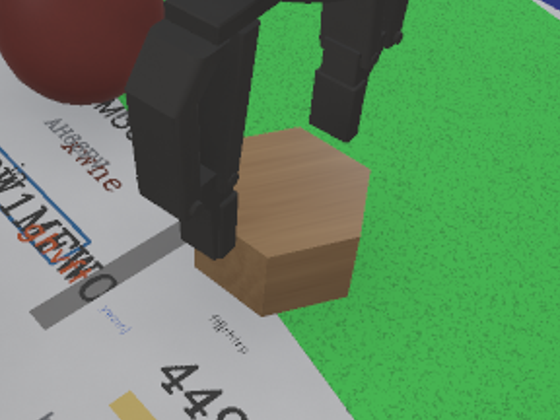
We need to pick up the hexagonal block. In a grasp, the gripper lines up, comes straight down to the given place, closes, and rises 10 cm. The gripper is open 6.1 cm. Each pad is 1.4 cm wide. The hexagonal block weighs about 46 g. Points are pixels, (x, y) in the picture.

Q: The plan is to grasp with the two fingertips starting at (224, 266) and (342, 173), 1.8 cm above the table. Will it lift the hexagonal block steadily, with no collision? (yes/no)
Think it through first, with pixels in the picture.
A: Way in: clear.
The fingers overlap it by 1.3 cm from their tips.
Width at the pads: 5.3 cm
Once gripped, the pads press on it head-on.
Weight: about 46 g
Center of mass: (281, 218), 0.2 cm horizontally from the middle of where it's gripped
The pads can hold that.
Answer: yes
